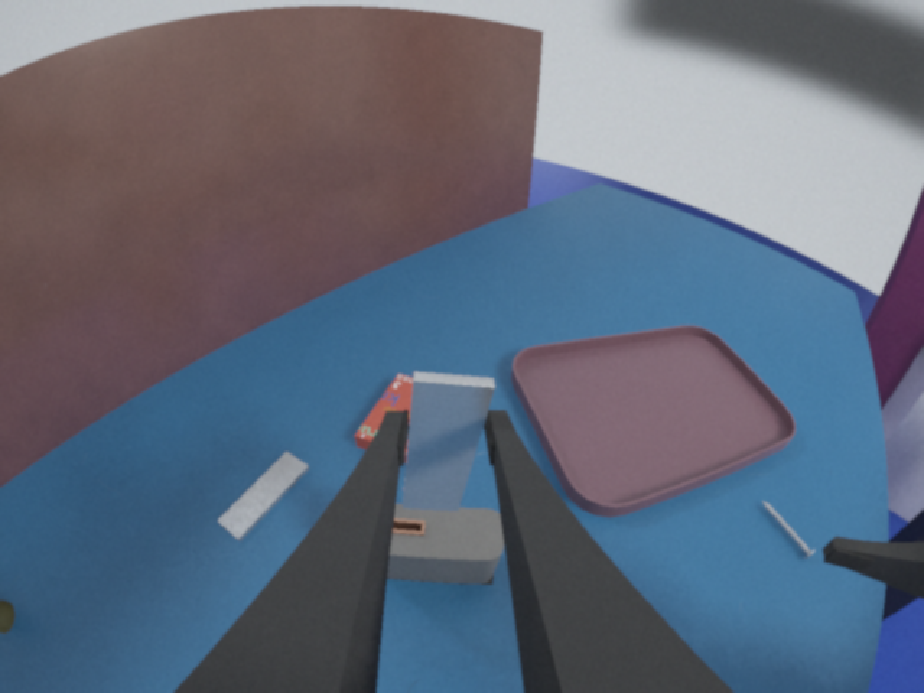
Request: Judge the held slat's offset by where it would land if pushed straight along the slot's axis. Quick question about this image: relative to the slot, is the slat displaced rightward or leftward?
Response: It's displaced rightward.
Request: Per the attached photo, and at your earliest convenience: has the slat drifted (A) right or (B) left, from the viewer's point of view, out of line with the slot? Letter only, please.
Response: A
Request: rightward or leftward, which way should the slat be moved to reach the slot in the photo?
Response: leftward
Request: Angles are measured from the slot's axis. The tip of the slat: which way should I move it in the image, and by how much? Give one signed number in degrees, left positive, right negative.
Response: -8°
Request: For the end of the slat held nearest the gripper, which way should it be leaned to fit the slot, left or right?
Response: left
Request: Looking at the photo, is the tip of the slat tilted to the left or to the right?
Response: To the left.
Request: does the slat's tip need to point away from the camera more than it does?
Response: yes
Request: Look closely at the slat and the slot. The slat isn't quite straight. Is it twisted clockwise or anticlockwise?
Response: anticlockwise
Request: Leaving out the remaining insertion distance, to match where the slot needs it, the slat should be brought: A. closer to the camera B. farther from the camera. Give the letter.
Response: B
